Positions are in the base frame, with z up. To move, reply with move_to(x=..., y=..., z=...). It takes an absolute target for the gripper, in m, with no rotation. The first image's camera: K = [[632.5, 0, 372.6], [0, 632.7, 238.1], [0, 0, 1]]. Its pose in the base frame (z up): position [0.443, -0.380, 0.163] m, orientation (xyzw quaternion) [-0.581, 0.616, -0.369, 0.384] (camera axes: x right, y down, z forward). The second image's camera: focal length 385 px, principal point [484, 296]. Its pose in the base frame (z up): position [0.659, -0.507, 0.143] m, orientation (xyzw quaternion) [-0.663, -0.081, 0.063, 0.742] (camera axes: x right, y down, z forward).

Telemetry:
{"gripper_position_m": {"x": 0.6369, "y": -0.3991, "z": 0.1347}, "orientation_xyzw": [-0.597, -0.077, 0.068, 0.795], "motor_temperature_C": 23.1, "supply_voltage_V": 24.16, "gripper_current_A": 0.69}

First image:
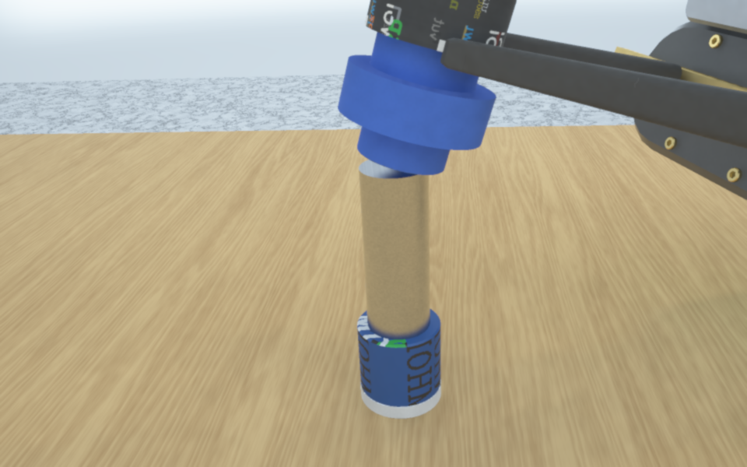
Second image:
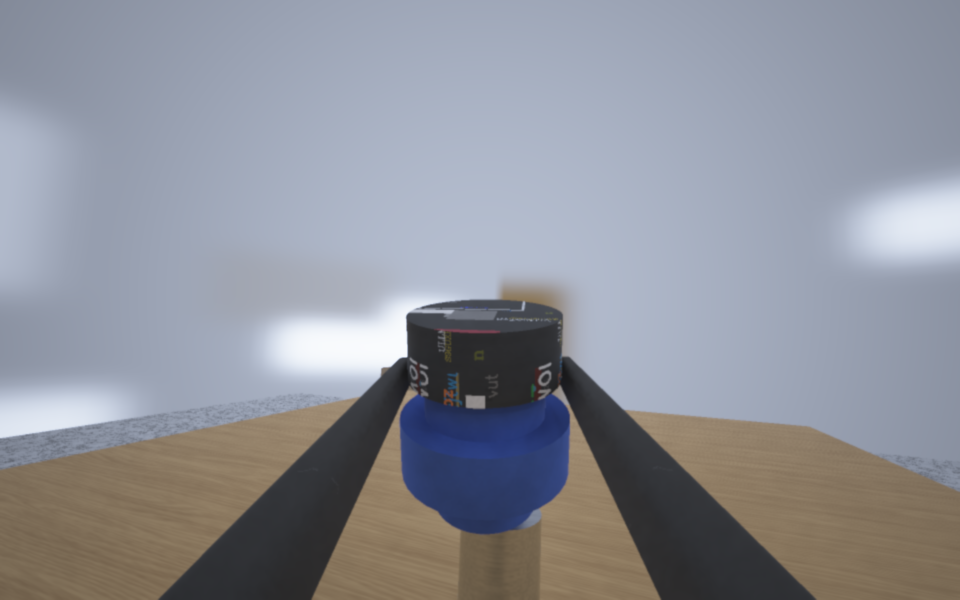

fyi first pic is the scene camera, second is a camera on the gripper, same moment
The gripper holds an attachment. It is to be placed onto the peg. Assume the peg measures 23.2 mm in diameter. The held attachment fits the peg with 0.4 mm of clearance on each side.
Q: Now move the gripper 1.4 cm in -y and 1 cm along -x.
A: move_to(x=0.6269, y=-0.4131, z=0.1347)

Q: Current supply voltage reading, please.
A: 24.16 V
